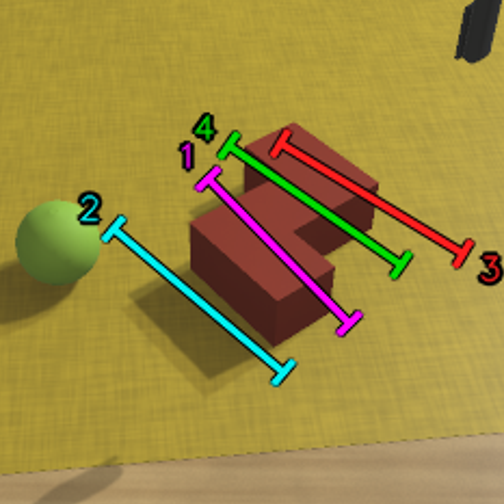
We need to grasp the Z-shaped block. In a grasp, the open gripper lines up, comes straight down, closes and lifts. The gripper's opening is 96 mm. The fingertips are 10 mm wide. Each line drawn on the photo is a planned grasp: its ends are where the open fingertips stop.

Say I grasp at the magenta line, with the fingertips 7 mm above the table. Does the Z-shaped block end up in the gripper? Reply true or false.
true
